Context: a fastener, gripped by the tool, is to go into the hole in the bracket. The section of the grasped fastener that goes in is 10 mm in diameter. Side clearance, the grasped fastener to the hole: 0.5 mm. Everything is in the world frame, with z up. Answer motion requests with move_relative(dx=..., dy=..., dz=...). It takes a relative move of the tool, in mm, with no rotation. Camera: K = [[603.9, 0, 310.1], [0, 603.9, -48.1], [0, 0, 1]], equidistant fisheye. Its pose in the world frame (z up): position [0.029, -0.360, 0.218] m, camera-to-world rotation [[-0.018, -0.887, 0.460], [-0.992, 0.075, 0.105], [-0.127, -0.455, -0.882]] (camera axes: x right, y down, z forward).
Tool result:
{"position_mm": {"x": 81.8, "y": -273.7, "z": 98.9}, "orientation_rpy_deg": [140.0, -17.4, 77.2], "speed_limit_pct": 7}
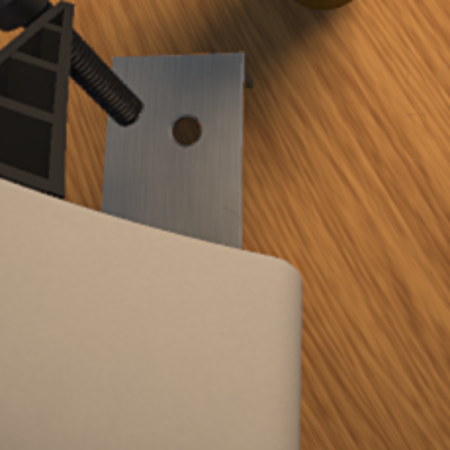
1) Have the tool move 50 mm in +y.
move_relative(dx=0.0, dy=50.0, dz=0.0)
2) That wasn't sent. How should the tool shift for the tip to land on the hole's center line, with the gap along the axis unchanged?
move_relative(dx=4.0, dy=-1.2, dz=0.0)
